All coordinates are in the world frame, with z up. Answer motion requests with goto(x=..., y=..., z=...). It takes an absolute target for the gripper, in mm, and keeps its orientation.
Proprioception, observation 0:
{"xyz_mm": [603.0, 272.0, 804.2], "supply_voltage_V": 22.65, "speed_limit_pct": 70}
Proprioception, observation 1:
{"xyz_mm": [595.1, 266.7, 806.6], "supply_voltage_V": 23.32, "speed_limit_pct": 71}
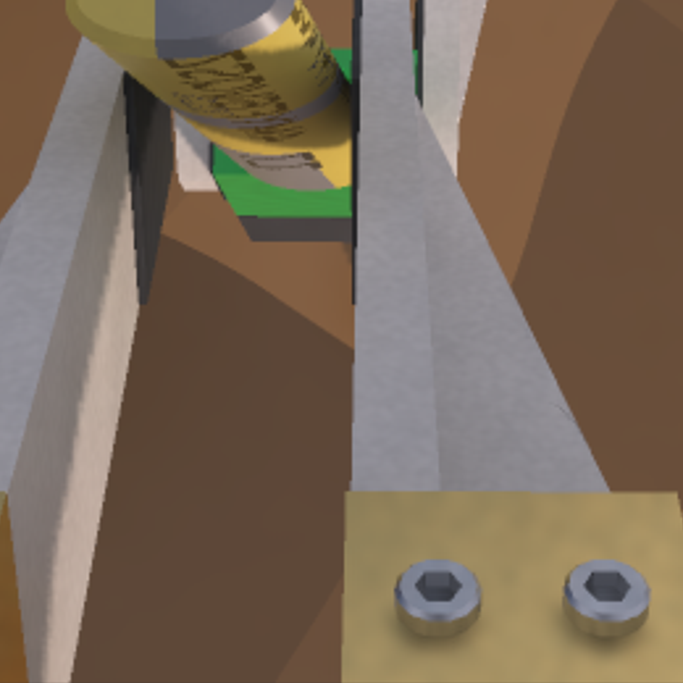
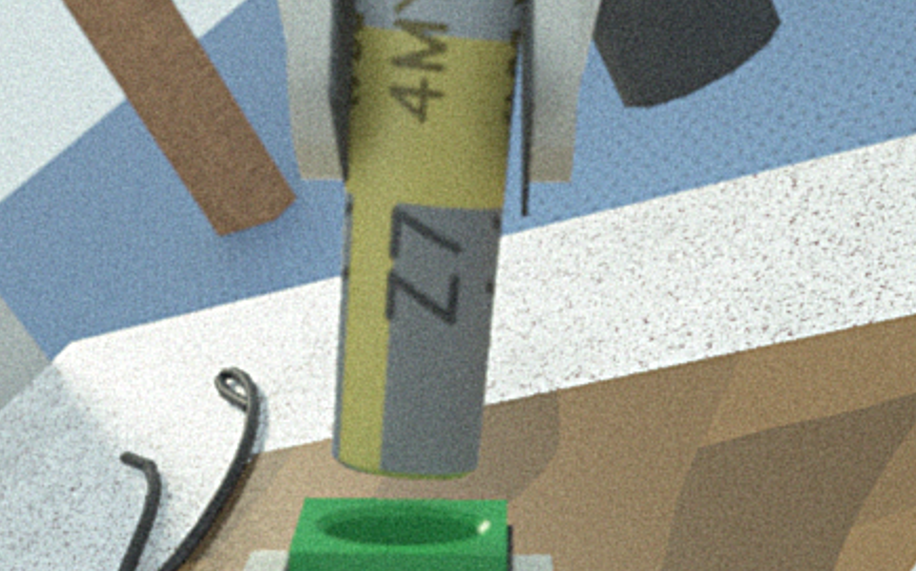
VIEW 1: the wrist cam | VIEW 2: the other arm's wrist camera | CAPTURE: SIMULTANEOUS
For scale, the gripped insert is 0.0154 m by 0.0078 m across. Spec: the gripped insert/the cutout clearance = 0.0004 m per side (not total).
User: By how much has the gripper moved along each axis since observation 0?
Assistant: [-7.9, -5.3, 2.4]

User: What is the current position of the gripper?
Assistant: [595.1, 266.7, 806.6]
